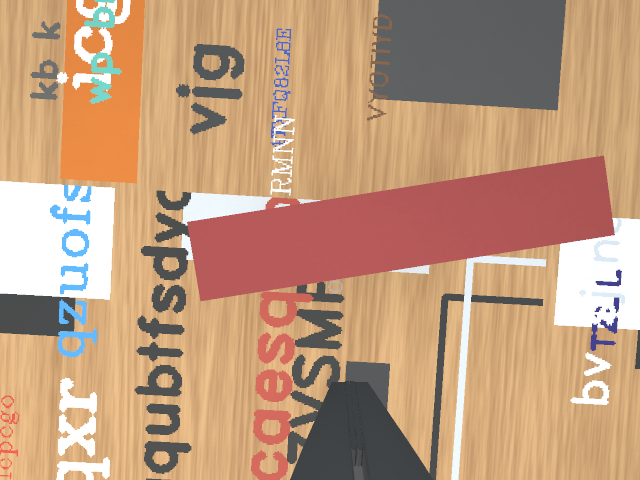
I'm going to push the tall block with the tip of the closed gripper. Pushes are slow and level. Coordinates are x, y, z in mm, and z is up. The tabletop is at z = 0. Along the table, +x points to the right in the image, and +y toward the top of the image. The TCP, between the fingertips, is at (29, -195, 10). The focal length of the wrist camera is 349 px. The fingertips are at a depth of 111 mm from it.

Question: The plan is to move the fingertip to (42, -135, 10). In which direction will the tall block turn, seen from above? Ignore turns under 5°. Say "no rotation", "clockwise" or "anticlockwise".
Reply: anticlockwise

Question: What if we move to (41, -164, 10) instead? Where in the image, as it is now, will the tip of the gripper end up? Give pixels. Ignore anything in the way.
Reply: (387, 288)

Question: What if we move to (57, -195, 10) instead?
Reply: (439, 388)
